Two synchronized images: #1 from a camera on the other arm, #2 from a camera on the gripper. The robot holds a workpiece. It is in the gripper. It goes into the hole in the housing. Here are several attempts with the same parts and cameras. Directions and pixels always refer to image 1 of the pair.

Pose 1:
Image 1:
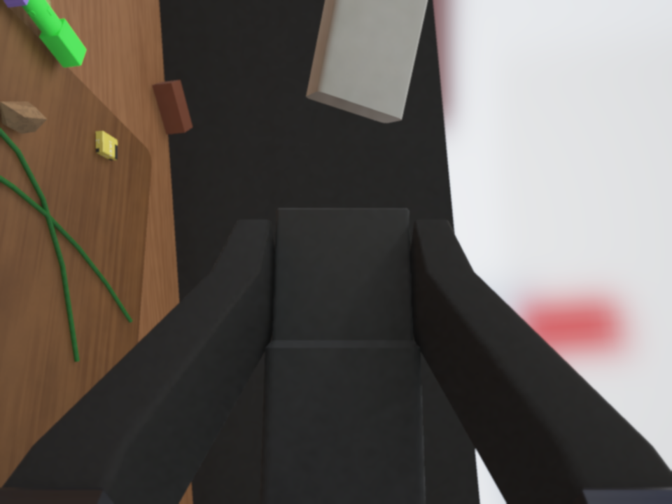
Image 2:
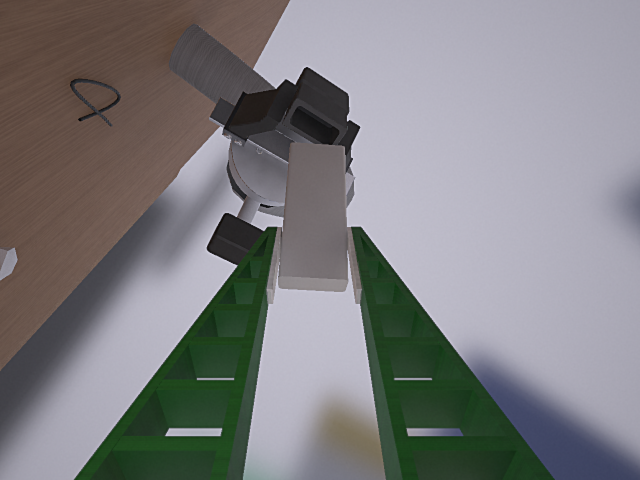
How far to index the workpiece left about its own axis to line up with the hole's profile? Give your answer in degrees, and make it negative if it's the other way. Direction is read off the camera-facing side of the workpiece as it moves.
26
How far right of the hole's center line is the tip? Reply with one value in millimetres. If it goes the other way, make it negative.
3.2
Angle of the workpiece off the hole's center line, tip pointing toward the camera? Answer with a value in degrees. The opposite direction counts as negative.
-17
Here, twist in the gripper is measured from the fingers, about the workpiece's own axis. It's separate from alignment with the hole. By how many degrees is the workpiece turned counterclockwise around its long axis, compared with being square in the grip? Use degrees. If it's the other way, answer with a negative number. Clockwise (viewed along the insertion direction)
-4
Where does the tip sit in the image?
(354, 108)
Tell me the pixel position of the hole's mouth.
(342, 217)

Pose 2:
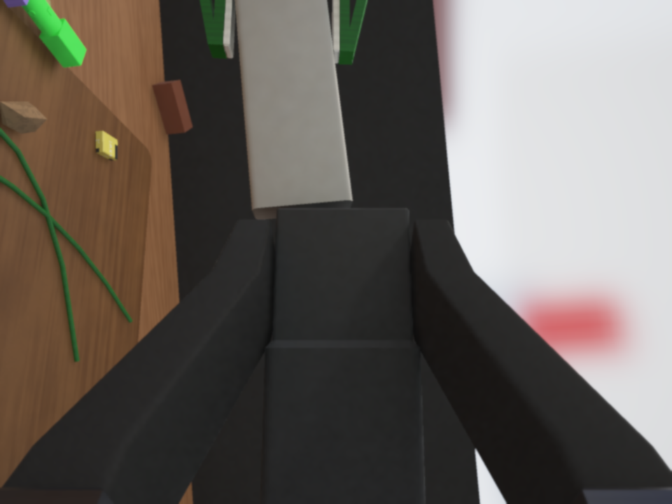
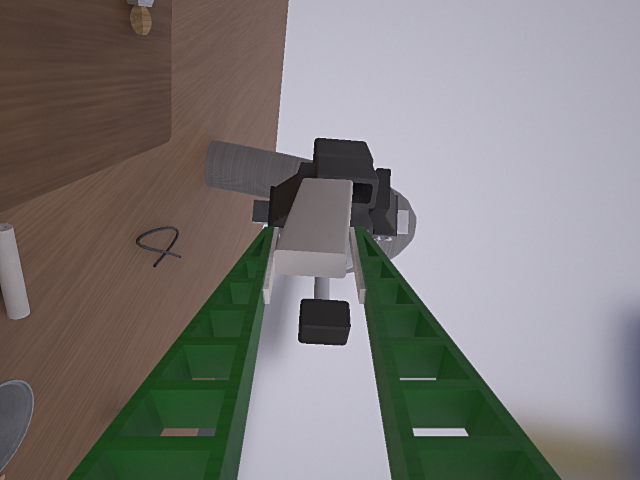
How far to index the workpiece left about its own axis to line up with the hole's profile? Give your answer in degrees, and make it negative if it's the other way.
4
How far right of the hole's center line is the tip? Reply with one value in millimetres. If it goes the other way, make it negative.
-10.2
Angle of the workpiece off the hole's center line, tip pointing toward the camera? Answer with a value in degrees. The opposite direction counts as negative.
0
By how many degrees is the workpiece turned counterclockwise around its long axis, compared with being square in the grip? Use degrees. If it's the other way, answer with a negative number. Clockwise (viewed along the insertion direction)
0
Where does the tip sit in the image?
(303, 210)
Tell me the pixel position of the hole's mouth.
(342, 217)

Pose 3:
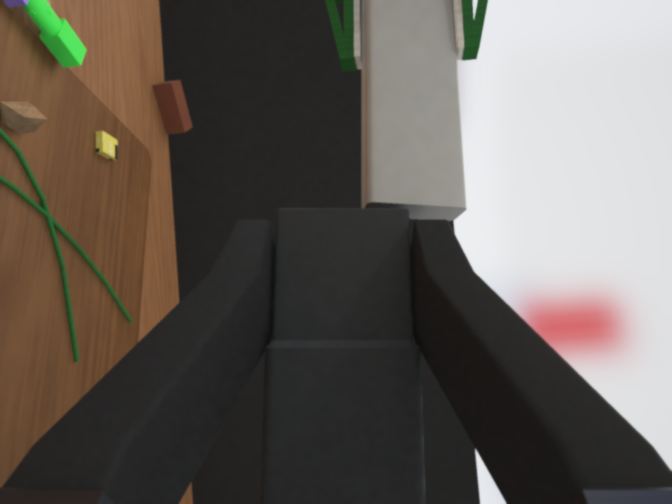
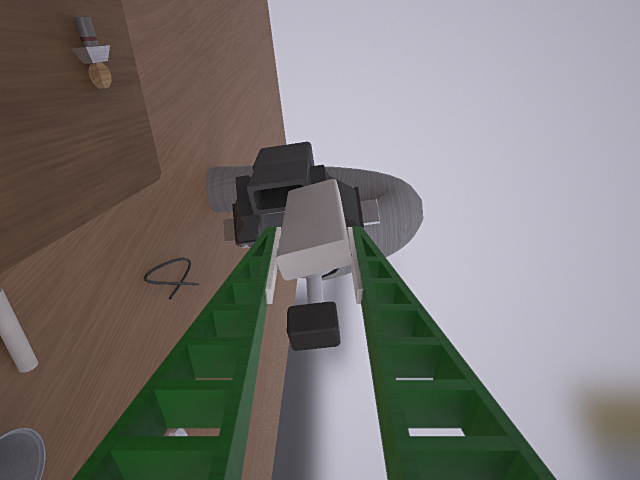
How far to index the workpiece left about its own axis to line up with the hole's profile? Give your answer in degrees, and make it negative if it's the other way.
8
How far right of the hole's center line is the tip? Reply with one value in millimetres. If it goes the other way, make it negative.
17.9
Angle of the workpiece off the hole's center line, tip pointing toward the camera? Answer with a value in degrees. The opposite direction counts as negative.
3
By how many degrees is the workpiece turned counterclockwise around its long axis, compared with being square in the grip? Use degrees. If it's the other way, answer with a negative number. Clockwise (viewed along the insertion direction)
16
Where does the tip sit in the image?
(413, 212)
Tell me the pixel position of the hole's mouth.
(342, 217)

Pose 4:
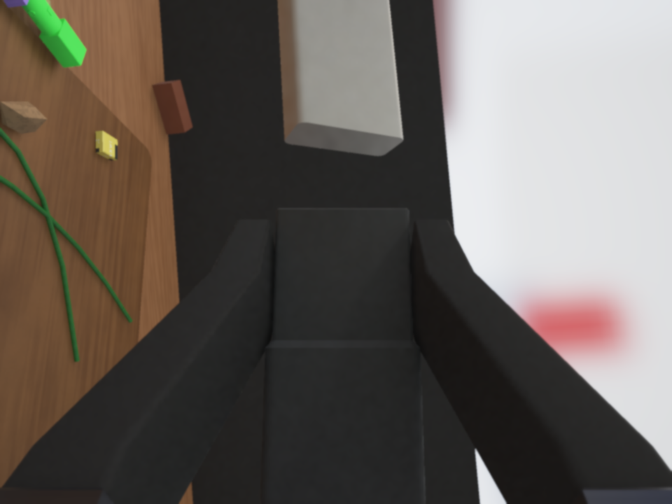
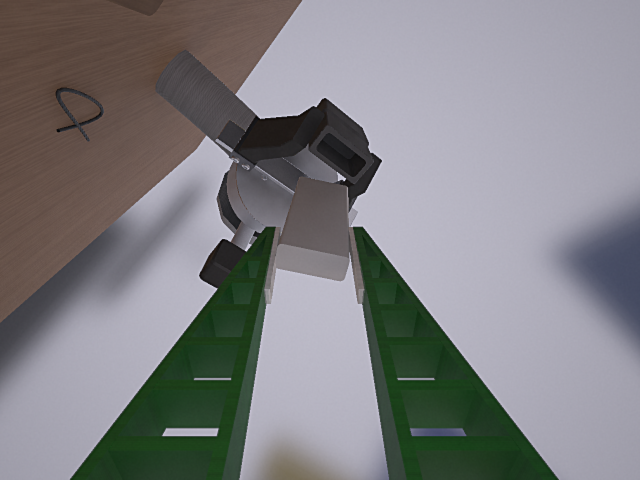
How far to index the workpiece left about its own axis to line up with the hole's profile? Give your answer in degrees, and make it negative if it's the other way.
26
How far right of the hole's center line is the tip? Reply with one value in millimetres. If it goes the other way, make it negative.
0.6
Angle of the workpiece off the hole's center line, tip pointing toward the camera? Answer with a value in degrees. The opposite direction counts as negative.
-1
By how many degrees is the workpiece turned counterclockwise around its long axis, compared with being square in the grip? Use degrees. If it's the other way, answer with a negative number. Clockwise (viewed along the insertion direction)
-11
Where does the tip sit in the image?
(345, 140)
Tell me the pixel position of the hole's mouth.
(342, 217)

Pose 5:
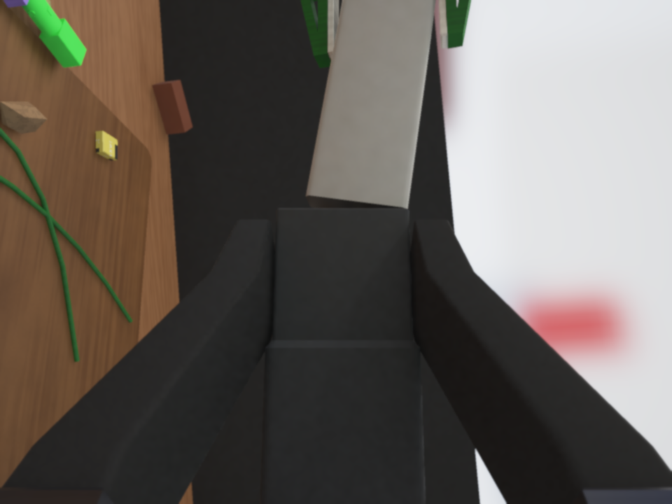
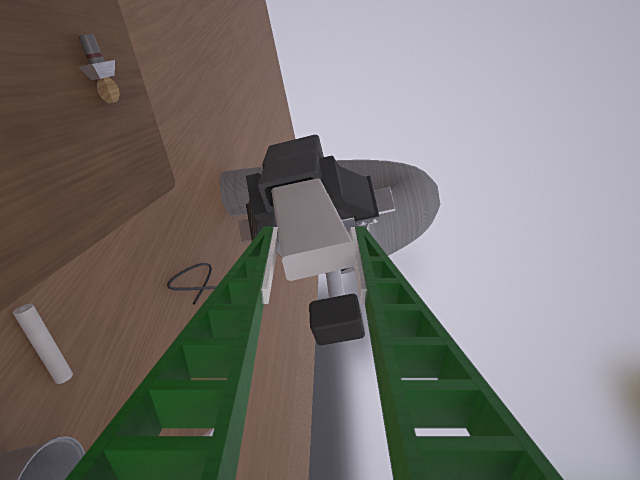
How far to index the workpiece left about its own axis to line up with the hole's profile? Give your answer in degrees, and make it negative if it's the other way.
-4
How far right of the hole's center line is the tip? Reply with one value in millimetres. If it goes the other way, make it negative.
3.5
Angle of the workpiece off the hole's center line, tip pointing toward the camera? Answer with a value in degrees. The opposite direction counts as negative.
0
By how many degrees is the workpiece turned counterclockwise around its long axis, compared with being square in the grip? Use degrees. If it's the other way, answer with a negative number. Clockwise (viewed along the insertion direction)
10
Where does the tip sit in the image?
(356, 207)
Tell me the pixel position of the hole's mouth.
(342, 217)
